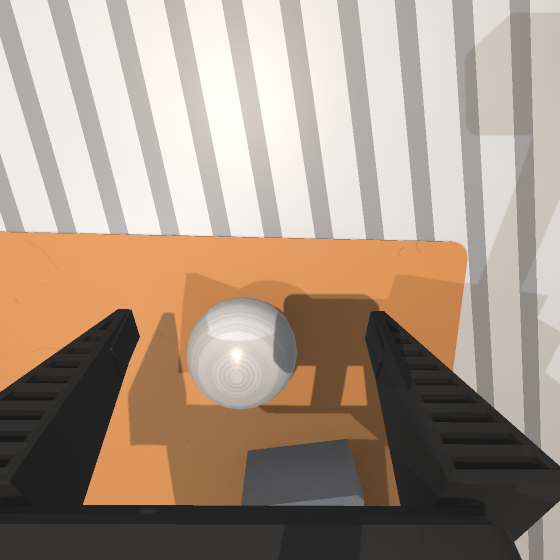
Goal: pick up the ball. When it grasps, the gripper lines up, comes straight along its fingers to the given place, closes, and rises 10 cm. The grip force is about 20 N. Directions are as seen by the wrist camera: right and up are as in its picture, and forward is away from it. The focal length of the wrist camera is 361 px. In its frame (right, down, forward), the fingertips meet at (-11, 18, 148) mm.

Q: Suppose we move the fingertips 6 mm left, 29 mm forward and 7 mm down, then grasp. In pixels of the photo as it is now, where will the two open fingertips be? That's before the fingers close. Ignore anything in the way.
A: (147, 330) and (340, 332)

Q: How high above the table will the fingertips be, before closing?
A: 14 mm

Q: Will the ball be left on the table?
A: No

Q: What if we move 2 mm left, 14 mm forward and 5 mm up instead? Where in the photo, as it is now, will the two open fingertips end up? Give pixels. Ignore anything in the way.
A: (145, 308) and (355, 310)

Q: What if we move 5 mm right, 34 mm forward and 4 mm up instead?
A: (173, 306) and (361, 308)

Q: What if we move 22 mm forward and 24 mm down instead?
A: (154, 368) and (356, 369)

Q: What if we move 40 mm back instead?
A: (83, 339) and (399, 341)

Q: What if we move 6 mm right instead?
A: (151, 323) and (382, 324)
